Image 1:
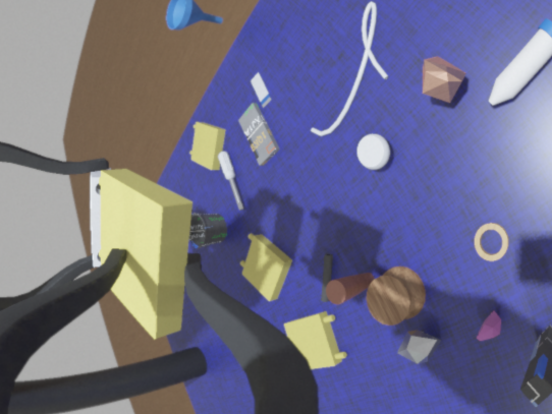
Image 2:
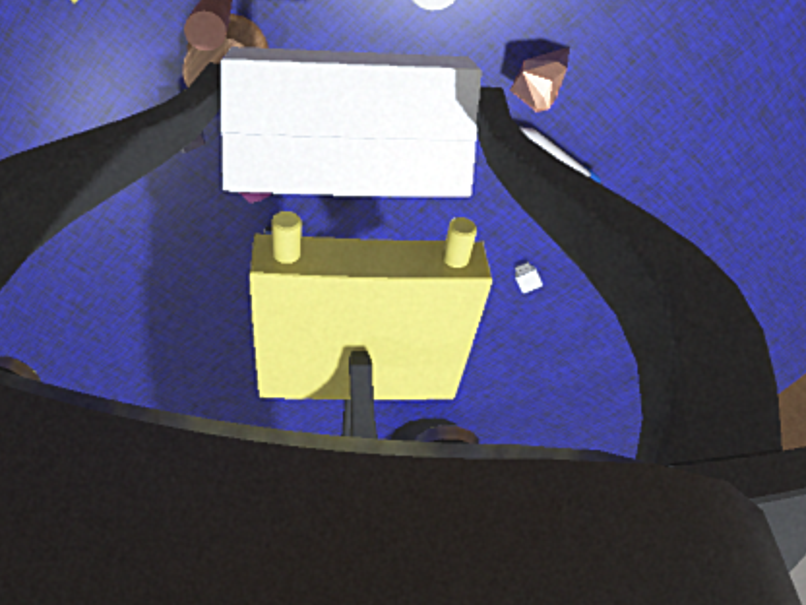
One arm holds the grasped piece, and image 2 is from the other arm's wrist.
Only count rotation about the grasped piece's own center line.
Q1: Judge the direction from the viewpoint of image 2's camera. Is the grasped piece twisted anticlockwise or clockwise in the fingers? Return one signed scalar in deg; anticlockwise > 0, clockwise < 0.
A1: 2
